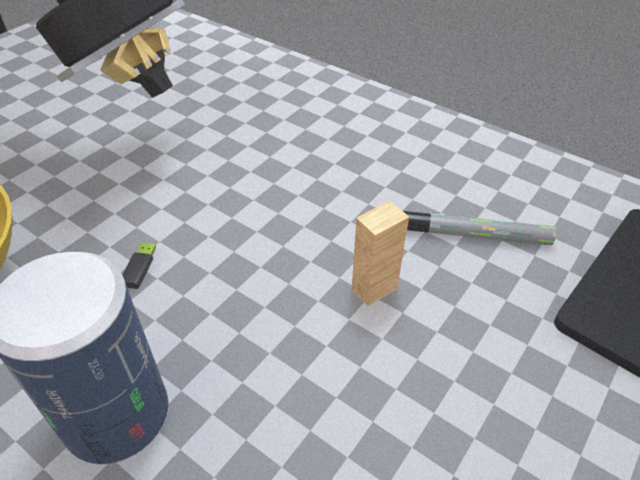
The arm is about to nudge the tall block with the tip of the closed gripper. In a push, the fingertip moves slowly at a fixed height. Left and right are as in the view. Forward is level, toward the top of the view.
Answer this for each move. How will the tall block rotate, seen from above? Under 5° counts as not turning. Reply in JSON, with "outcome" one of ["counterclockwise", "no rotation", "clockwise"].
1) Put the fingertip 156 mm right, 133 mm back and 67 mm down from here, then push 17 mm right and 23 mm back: {"outcome": "counterclockwise"}
